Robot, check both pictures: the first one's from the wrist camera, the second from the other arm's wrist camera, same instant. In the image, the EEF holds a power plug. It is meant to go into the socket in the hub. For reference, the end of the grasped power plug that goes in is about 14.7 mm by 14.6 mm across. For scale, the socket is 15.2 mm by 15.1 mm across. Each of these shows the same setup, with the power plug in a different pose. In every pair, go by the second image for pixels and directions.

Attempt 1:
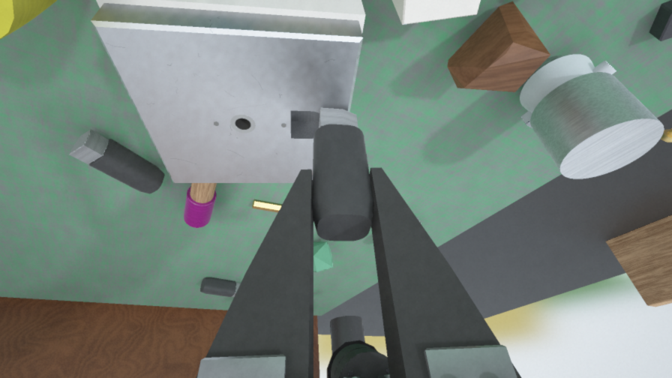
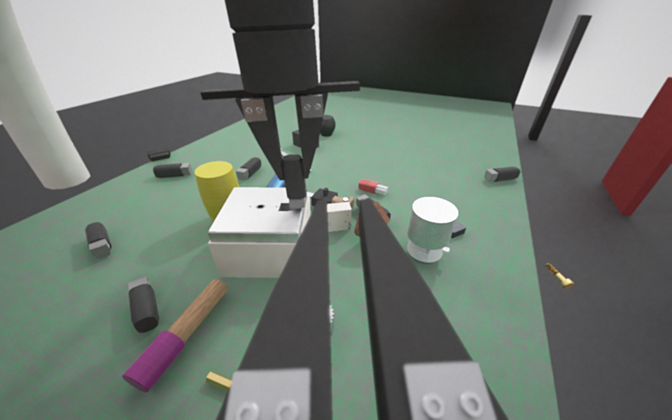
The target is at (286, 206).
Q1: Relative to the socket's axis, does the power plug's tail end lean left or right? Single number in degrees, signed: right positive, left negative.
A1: -2
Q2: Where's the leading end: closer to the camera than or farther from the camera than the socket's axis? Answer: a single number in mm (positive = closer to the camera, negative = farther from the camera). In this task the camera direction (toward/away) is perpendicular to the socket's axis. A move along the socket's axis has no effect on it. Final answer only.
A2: 0
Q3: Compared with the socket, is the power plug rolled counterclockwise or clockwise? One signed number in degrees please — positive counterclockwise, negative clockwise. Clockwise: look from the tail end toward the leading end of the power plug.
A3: -1
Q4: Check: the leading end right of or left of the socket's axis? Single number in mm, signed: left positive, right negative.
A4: -12
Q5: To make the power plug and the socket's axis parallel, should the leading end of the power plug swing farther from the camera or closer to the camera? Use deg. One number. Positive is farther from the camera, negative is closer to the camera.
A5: +4
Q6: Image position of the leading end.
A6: (298, 205)

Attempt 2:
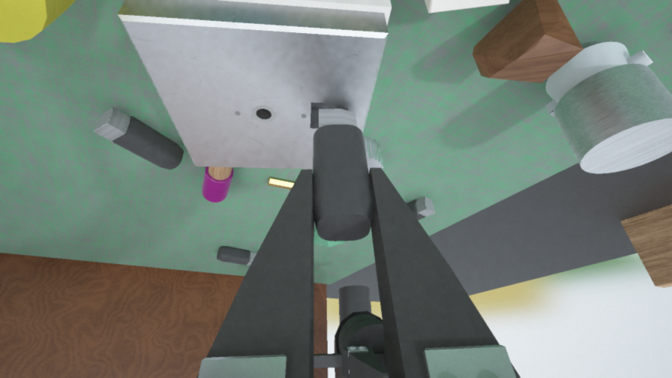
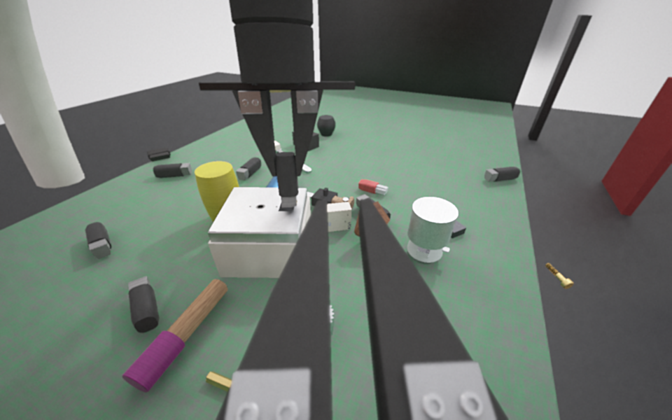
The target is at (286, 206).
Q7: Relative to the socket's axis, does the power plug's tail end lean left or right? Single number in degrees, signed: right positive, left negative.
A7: +2
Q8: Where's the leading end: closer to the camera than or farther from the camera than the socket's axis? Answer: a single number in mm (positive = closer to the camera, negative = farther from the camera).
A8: +1
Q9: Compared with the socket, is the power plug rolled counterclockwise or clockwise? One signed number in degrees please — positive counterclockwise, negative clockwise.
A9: +5
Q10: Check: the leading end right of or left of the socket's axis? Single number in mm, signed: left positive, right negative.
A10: -3
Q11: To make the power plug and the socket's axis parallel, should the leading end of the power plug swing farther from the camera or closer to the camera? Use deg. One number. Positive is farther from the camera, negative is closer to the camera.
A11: +9
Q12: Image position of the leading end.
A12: (289, 204)

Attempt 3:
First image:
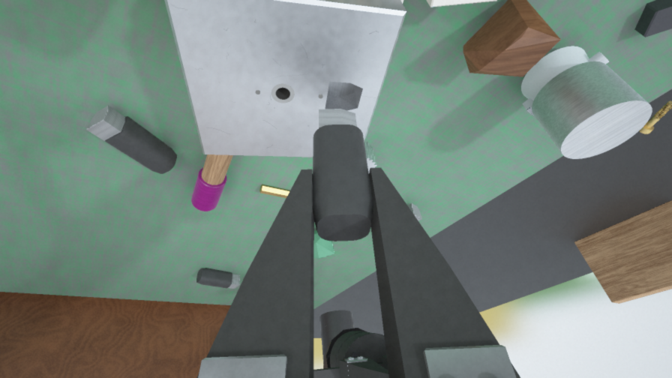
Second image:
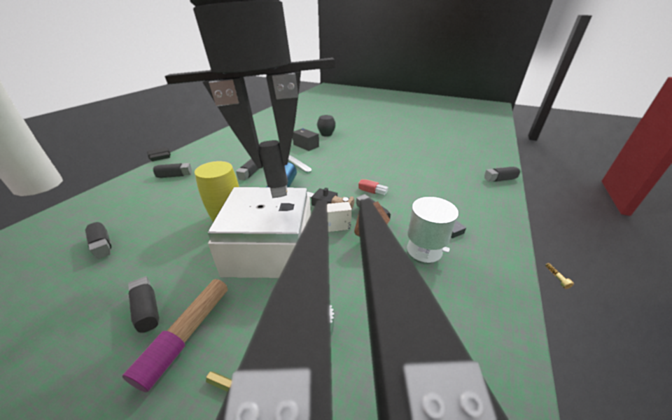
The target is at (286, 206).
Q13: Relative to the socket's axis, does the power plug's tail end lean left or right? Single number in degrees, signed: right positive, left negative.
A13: -4
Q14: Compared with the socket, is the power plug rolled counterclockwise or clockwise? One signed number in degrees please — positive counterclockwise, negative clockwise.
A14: +9
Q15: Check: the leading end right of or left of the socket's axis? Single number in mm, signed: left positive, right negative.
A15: +5
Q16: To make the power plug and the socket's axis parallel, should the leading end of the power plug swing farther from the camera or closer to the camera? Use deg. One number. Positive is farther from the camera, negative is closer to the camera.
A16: +3
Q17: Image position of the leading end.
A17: (280, 194)

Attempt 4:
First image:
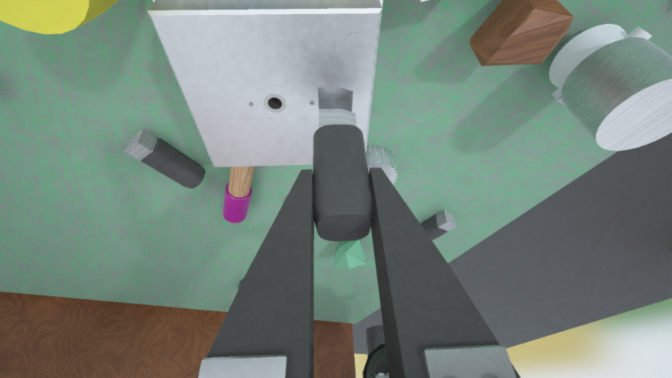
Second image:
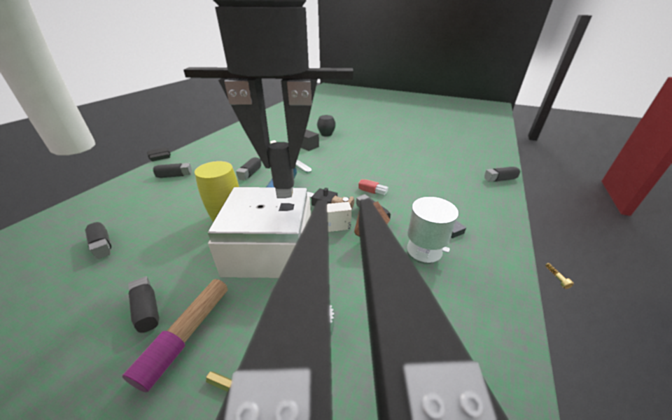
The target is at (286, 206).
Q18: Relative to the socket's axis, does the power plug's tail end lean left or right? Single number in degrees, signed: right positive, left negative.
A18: 0
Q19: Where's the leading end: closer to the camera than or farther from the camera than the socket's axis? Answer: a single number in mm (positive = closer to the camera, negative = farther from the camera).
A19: 0
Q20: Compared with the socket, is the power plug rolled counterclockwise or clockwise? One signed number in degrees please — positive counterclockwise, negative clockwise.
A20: 0
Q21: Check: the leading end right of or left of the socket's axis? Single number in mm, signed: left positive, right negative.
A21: 0
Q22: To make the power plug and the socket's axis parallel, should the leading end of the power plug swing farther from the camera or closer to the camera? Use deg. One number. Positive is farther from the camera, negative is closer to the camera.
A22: 0
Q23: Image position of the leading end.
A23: (285, 194)
